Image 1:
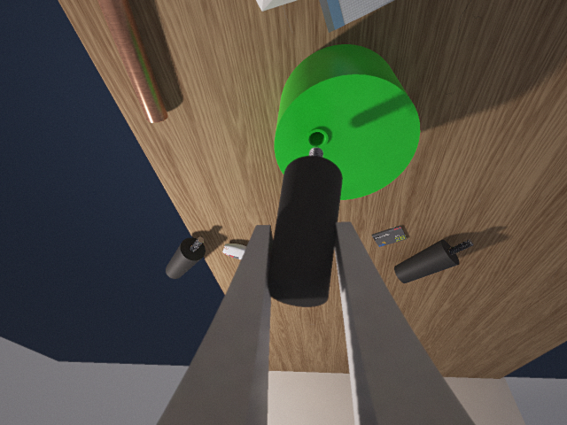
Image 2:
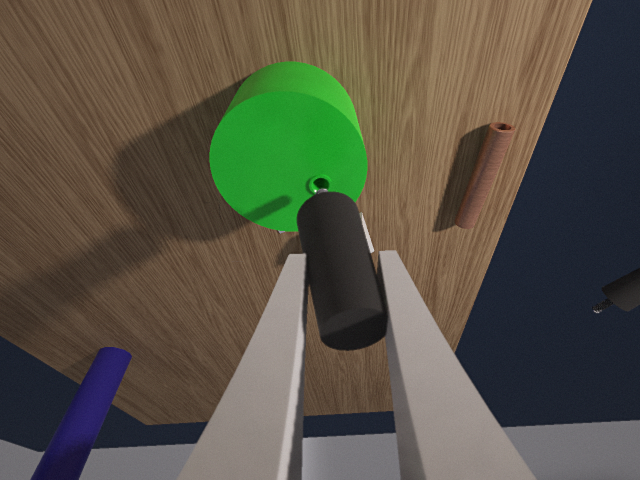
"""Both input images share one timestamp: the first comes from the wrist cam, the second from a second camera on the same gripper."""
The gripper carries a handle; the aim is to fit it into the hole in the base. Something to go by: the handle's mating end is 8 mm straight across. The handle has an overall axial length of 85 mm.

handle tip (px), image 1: (316, 152)
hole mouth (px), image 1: (317, 139)
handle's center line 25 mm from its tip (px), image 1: (312, 182)
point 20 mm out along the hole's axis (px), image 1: (318, 158)
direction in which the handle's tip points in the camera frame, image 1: [0.16, -0.75, 0.64]
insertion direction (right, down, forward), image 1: [0.06, -0.72, 0.69]
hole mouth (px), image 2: (320, 185)
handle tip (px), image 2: (322, 194)
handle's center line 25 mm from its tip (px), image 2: (328, 221)
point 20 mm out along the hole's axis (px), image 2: (321, 206)
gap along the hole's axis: 11.5 mm
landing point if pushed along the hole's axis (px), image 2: (321, 182)
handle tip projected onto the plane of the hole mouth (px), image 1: (315, 141)

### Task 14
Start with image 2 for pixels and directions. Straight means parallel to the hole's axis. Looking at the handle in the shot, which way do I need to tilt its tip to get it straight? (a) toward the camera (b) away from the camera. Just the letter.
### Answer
a

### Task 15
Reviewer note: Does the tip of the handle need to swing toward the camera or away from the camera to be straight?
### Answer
The tip needs to swing 4° toward the camera.

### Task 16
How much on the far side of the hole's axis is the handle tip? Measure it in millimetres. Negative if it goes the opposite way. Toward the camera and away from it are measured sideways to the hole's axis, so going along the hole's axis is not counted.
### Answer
-1.7

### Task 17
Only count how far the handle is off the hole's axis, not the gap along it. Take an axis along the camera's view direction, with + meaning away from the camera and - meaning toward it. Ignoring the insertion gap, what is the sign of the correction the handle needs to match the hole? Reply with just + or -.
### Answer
+

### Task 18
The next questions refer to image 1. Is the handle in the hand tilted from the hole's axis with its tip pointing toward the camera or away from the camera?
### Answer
toward

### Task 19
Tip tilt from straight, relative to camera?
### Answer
3° toward the camera.

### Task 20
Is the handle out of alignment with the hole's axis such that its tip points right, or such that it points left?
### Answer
right
